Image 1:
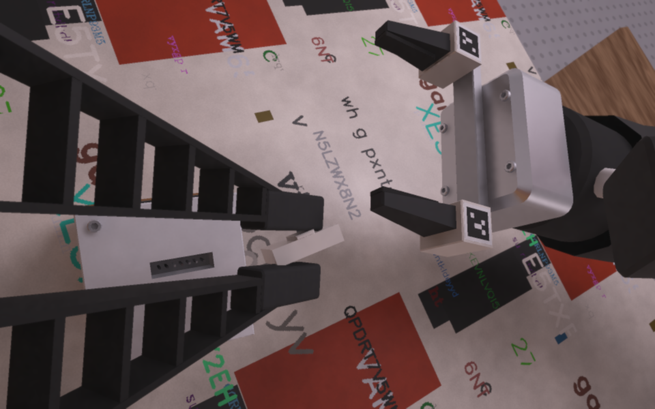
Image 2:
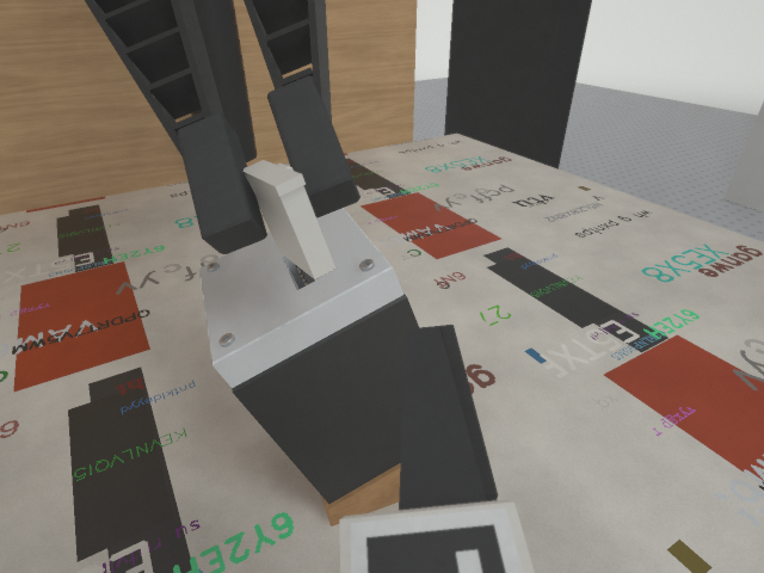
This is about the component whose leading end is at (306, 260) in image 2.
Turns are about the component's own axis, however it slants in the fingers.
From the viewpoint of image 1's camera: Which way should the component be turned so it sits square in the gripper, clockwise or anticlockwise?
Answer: Clockwise
